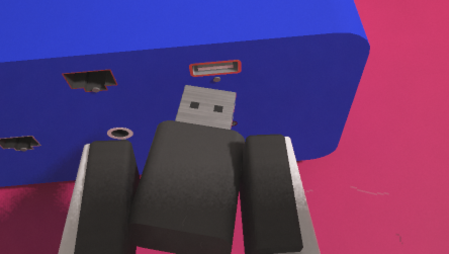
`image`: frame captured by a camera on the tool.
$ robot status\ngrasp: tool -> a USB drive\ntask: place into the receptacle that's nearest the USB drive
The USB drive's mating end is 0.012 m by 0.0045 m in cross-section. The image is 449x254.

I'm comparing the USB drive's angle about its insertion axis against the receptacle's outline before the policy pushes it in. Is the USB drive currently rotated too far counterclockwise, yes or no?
No.

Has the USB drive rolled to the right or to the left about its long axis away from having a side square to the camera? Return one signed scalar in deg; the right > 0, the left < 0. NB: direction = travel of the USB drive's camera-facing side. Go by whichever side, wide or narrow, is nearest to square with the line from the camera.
-6

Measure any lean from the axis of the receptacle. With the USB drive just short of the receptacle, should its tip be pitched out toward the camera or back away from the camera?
Out toward the camera

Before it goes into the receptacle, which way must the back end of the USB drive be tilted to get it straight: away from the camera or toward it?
The back end must be tilted 12° away from the camera.

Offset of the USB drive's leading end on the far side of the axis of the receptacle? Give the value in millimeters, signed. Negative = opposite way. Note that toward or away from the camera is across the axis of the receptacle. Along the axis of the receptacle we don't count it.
-10

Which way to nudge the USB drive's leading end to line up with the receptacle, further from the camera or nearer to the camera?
further

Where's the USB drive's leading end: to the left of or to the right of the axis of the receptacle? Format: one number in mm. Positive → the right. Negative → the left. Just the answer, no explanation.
-2

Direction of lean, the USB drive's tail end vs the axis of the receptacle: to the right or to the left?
left

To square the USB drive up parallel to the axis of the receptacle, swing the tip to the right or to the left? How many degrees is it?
left, 12°

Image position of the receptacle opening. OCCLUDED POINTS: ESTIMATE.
[215, 68]

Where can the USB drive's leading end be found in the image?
[210, 94]

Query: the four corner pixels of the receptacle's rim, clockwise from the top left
[191, 65], [237, 61], [238, 71], [193, 75]

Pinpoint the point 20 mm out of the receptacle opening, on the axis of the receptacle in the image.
[219, 138]

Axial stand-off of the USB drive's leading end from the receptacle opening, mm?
14 mm

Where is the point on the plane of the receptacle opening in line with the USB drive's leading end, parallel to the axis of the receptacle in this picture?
[207, 47]

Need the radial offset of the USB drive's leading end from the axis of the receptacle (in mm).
10 mm
